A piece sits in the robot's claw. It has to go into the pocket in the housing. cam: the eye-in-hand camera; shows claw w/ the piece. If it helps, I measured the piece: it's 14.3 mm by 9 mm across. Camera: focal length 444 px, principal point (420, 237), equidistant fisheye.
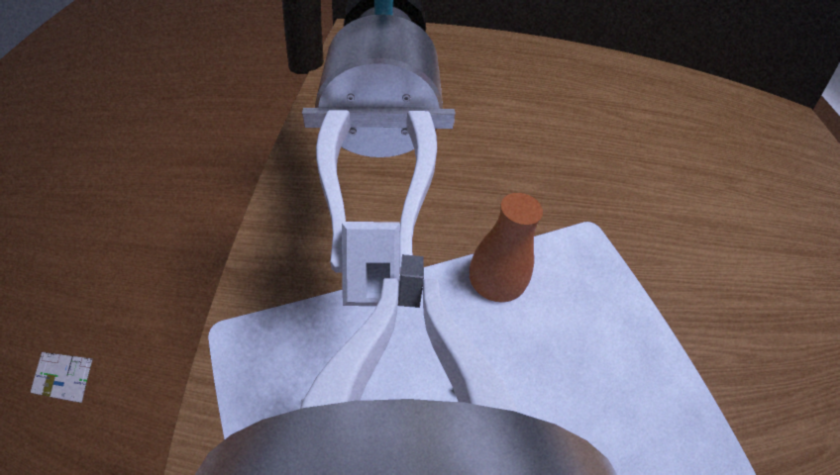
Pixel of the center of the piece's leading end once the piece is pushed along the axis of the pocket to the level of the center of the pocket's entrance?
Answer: (410, 267)
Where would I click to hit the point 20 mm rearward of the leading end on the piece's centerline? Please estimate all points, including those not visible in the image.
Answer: (410, 291)
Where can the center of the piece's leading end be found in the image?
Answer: (410, 269)
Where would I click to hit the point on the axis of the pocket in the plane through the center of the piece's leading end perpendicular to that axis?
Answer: (377, 283)
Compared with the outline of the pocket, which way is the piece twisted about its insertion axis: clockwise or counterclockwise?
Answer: It's twisted clockwise.
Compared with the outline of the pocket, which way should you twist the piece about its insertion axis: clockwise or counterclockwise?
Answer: Twist it counterclockwise.
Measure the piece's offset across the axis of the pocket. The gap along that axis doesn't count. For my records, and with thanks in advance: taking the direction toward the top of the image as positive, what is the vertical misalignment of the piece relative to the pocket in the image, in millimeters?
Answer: +6.1 mm
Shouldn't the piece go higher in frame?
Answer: No
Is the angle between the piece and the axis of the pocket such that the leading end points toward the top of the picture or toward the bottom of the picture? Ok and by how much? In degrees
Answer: up, 17 degrees
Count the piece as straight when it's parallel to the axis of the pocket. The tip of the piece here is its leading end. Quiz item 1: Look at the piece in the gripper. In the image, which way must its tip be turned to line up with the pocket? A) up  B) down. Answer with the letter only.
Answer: B
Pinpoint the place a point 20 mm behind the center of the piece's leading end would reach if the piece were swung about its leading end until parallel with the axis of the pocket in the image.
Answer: (413, 278)
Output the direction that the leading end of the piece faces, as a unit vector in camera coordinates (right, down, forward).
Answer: [-0.01, -0.37, 0.93]
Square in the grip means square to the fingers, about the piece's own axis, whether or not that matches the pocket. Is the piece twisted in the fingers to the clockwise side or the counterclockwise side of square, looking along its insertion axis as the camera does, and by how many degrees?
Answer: the clockwise side, 5 degrees
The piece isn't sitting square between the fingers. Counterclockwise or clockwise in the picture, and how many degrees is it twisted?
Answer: Clockwise, 5°
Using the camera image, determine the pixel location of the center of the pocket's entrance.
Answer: (378, 280)
